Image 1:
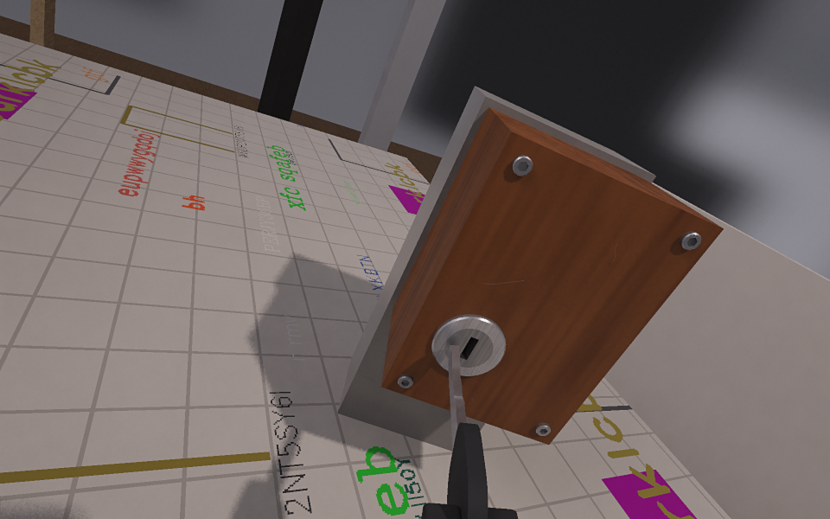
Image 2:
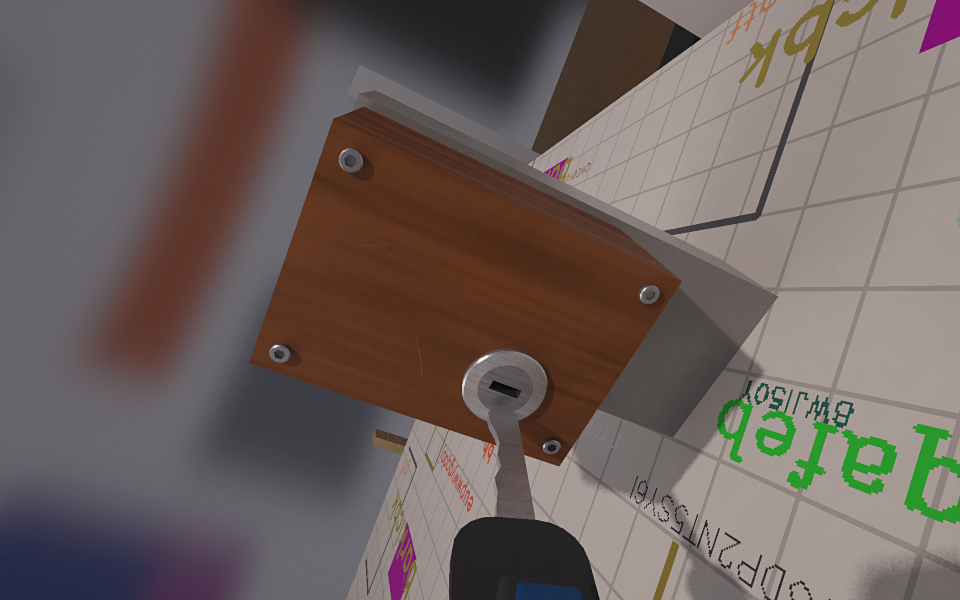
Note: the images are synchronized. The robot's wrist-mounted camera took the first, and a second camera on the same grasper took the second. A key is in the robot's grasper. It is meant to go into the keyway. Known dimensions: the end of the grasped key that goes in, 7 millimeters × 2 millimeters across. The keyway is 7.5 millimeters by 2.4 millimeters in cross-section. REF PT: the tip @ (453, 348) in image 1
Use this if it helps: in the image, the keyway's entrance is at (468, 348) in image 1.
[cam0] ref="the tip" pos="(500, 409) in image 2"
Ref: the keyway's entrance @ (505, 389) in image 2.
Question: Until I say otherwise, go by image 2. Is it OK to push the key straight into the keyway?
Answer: Not yet. Turn the key 17° clockwise, as seen from its back end. Shift the key 0.0020 m to the right and 0.0040 m toward the viewer. Then push it straight in.

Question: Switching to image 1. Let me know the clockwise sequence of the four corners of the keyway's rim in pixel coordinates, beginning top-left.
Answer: (471, 336), (479, 339), (466, 360), (458, 357)

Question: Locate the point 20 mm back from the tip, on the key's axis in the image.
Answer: (457, 402)

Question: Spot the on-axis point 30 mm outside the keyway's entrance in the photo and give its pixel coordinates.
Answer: (479, 438)

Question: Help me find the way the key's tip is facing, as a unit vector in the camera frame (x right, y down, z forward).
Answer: [0.03, -0.41, 0.91]

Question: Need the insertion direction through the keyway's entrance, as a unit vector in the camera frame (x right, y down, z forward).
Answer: [0.03, -0.44, 0.90]

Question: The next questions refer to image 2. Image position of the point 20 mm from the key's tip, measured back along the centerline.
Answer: (508, 471)

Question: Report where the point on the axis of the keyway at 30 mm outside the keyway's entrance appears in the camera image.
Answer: (525, 485)

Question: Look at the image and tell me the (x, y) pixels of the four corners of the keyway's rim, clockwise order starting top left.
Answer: (493, 380), (521, 390), (517, 398), (488, 388)

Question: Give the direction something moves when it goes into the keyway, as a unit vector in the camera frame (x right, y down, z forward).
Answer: [-0.07, -0.40, 0.91]

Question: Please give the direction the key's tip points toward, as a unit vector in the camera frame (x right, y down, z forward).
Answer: [-0.04, -0.40, 0.91]

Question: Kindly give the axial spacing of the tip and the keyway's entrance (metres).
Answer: 0.0017

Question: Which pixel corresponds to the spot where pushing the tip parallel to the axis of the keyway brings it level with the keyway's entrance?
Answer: (499, 405)

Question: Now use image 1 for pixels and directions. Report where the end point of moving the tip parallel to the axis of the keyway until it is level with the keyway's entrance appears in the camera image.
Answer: (452, 344)
